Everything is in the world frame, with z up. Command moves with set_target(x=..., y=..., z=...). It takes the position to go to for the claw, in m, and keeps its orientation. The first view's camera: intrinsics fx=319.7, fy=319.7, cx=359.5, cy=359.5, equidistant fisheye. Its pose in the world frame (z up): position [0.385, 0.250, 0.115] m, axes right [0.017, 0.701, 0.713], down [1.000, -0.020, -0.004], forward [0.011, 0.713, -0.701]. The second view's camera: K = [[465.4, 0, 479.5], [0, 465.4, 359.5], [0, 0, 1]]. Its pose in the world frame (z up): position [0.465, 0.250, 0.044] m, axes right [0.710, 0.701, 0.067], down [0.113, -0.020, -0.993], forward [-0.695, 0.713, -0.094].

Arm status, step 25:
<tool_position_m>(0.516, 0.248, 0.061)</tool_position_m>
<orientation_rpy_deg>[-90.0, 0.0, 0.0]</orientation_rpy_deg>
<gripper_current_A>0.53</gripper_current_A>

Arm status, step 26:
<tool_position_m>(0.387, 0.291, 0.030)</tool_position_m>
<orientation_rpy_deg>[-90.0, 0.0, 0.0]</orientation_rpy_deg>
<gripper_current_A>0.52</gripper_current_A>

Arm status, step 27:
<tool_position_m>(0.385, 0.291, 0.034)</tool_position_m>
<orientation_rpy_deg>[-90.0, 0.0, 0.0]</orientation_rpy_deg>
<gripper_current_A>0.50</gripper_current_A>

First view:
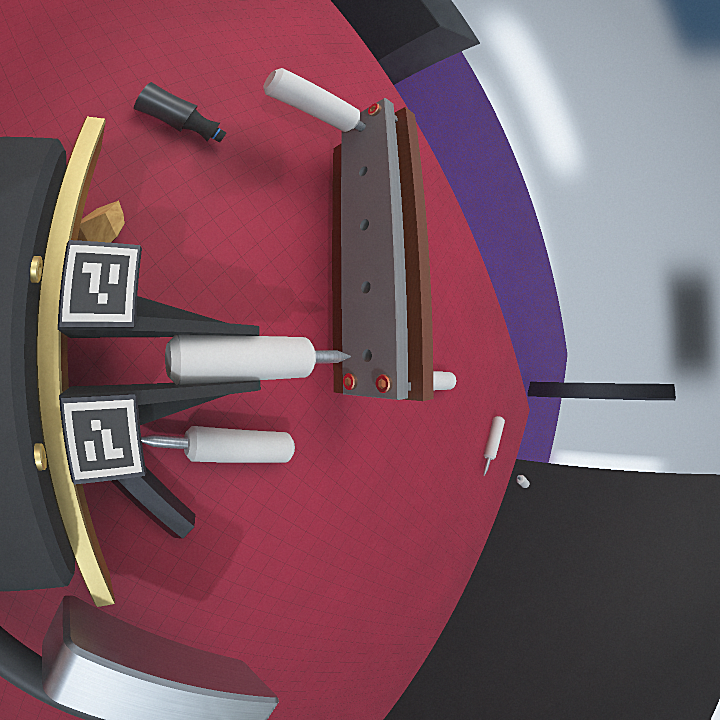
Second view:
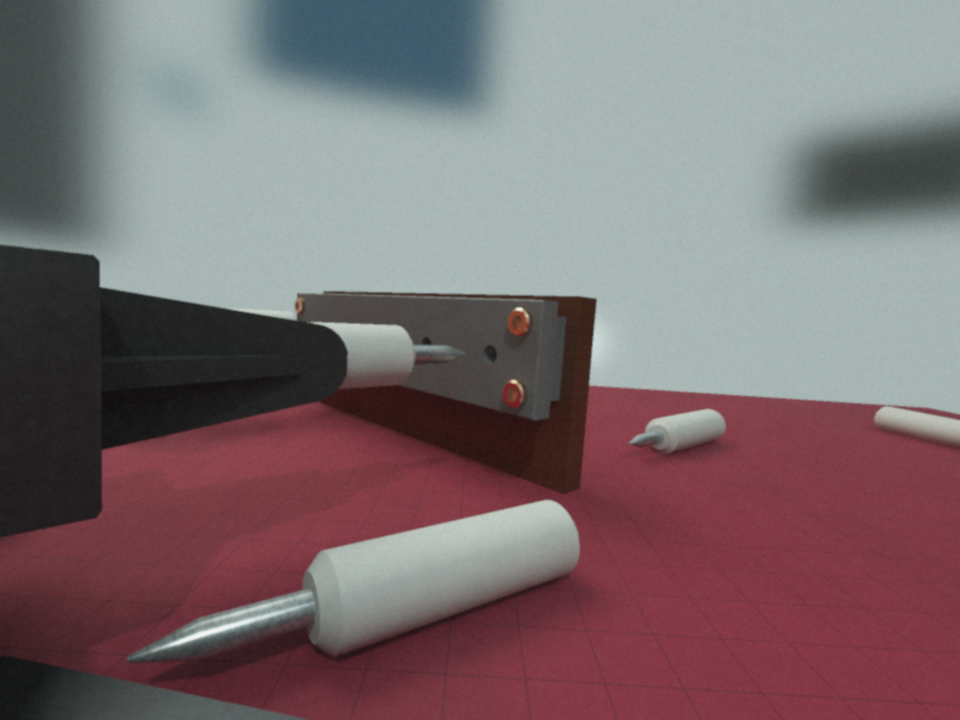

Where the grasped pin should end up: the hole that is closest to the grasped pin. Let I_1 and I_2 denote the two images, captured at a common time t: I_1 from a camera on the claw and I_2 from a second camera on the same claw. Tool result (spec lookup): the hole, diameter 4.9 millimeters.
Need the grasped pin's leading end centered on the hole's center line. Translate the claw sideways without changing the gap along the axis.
set_target(x=0.385, y=0.291, z=0.034)
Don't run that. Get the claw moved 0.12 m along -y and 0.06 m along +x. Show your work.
Now at (0.385, 0.291, 0.034)
Move by (0.060, -0.120, 0.000)
x: 0.385 + 0.060 = 0.445
y: 0.291 - 0.120 = 0.171
z: 0.034 + 0.000 = 0.034
Final answer: set_target(x=0.445, y=0.171, z=0.034)
